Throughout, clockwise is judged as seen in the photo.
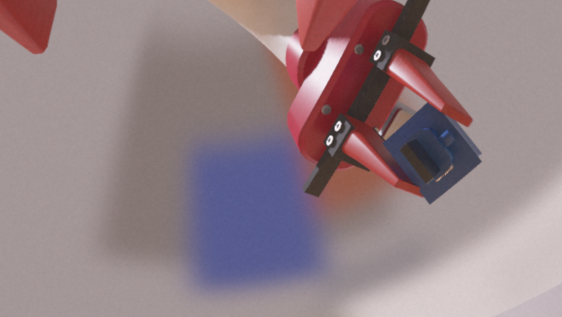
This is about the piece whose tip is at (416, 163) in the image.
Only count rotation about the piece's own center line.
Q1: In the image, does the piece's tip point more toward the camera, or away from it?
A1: Toward
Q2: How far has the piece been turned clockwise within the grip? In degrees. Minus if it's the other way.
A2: 17
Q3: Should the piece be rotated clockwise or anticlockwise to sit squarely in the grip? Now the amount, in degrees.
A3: Anticlockwise, 17°
